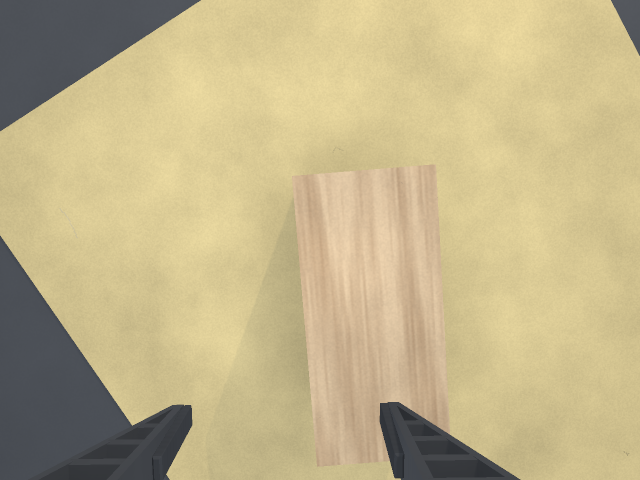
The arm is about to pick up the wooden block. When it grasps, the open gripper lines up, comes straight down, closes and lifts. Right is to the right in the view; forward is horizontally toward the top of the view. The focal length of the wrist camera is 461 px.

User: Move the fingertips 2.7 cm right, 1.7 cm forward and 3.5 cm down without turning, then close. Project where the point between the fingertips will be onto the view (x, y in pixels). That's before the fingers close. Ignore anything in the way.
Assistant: [367, 322]

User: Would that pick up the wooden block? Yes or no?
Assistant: Yes
